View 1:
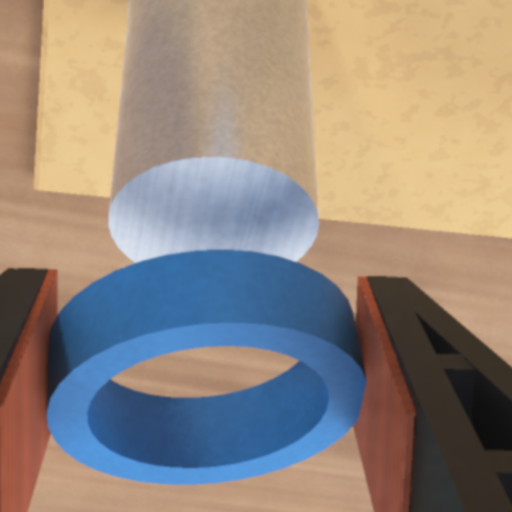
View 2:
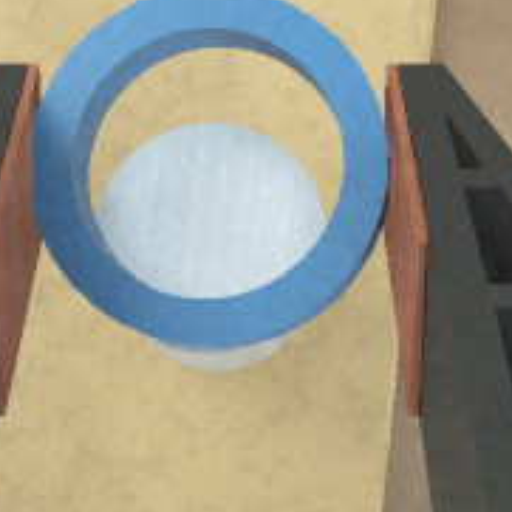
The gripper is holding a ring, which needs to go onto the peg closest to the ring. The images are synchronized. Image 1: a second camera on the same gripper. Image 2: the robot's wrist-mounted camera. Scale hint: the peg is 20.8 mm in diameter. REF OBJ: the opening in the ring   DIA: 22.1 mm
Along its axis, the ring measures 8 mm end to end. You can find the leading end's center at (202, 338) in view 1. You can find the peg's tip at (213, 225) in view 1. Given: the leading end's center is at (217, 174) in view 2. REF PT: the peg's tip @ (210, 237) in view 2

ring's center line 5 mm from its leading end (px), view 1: (206, 385)
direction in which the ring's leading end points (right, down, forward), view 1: [-0.09, -0.73, 0.68]
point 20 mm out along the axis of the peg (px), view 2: (204, 208)
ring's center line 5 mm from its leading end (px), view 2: (210, 165)
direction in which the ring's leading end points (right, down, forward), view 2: [0.10, 0.22, 0.97]
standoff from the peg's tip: 10 mm
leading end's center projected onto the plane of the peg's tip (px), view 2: (219, 191)
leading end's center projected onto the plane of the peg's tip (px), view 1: (204, 249)

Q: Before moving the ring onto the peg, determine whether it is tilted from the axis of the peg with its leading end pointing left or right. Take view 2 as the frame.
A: right

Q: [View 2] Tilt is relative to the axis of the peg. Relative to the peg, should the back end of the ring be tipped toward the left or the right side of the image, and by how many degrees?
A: Toward the right side, 6 degrees

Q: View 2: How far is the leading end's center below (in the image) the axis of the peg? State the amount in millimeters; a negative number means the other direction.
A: -4

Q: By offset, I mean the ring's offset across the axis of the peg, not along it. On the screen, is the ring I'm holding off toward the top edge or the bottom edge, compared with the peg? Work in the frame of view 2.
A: top
